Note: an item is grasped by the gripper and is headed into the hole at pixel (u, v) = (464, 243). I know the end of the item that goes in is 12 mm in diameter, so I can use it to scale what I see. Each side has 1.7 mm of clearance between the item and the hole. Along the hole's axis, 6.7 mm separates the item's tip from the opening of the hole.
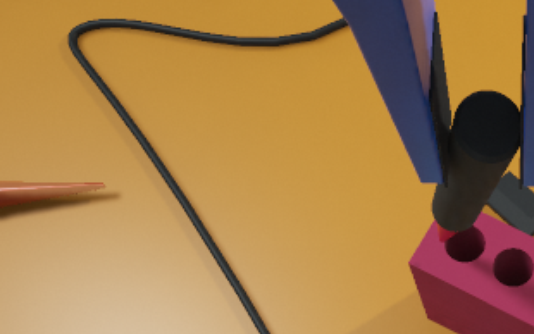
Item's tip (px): (442, 239)
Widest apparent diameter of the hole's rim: 41 px
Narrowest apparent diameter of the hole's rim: 38 px
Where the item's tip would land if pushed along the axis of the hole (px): (444, 247)
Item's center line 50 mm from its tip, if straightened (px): (426, 163)
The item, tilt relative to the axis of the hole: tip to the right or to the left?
Left
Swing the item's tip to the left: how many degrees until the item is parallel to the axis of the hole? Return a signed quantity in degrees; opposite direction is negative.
-7
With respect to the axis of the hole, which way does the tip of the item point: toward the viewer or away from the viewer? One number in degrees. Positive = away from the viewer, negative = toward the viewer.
17
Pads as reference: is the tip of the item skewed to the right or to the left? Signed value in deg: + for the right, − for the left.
-10
